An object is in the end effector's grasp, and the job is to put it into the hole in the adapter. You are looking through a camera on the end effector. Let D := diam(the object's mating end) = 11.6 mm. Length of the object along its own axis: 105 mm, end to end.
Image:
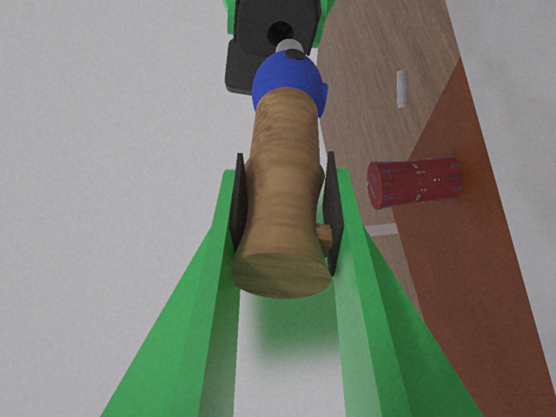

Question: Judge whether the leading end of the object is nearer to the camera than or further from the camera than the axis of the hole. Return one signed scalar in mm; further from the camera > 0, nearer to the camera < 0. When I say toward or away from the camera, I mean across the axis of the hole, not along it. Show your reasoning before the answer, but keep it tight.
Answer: Leading end at x=289, y=52, hole at x=281, y=35
Gap along the axis ≈ 17.5 mm
Pushed straight in, it lands at x=288, y=31
Its miss has a component of 3.8 px nearer to the camera
Scale that way ≈ 2.23 px/mm
Offset = 3.8 / 2.23 = 1.7 mm
=> -1.7
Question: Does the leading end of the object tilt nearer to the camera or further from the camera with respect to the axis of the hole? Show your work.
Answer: If it were straight, the object would be seen about 29° from end-on
It's seen about 26° from end-on
Its tail end leans 29 - 26 = 3° nearer to the camera, so its leading end points further from the camera
=> Further
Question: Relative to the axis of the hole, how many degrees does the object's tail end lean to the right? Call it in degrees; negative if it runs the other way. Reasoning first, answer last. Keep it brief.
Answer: Leading end at x=289, y=52
50 mm back along its center line: x=286, y=125
If it were straight, that would be at x=292, y=133
The difference has a component of 6.0 px to the left
At about 3.07 px/mm, that's 6.0 / 3.07 = 2.0 mm
Its tail end leans asin(2.0 / 50) = 2° that way, so its leading end points to the right
=> -2
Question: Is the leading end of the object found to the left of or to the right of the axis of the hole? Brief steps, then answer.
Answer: Leading end at x=289, y=52, hole at x=281, y=35
Gap along the axis ≈ 17.5 mm
Pushed straight in, it lands at x=288, y=31
Its miss has a component of 7.8 px to the right
Scale that way ≈ 2.24 px/mm
Offset = 7.8 / 2.24 = 3.5 mm
=> Right
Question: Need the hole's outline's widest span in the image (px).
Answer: 27
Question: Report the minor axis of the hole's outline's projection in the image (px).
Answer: 26
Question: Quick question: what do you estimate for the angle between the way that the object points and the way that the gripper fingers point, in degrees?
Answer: 3
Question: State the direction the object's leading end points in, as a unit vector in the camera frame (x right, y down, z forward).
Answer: [0.04, -0.76, 0.65]
